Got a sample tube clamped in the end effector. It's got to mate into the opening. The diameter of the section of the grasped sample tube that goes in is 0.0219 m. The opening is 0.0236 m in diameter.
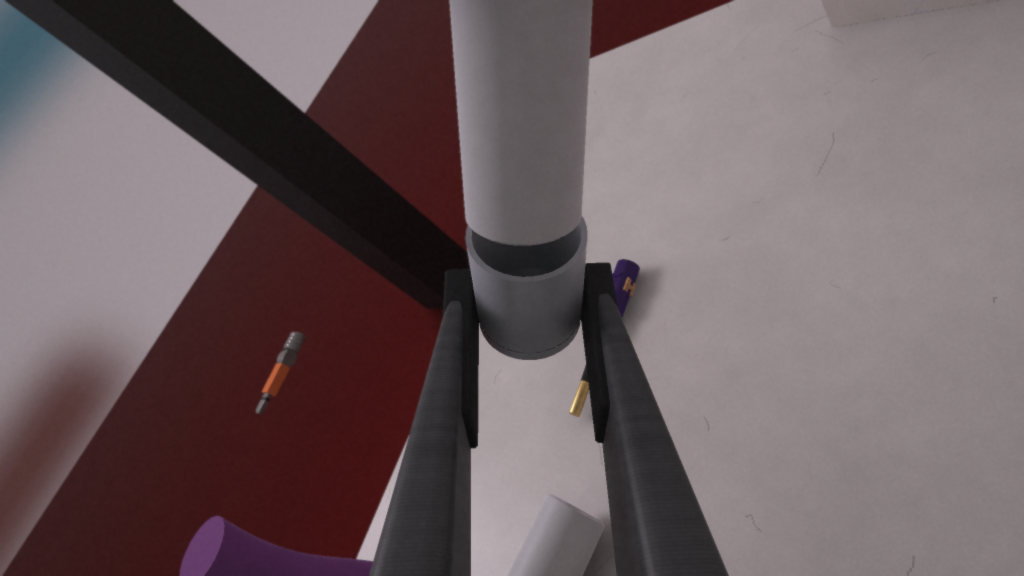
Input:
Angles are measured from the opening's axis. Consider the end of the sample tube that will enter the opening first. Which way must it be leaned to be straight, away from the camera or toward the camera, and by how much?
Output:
Away from the camera, 18°
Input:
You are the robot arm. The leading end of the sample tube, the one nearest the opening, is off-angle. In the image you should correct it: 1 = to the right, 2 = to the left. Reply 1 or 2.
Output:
1
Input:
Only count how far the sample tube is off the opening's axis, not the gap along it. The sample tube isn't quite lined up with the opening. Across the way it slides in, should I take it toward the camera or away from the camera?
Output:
away
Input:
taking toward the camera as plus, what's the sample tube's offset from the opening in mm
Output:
+8 mm
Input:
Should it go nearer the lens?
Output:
No
